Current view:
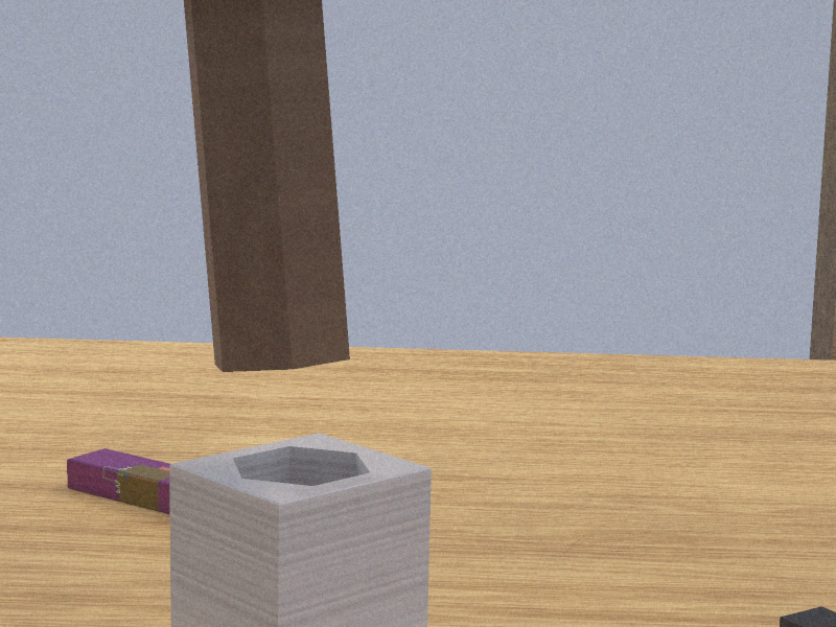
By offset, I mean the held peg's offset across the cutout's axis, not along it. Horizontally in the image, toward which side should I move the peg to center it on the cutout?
The right.

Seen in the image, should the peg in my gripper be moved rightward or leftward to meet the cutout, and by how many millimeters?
Rightward, 4 mm

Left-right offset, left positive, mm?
4 mm

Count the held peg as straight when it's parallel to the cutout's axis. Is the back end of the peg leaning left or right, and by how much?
Left, 5.0°

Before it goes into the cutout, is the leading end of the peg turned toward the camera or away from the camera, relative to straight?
toward
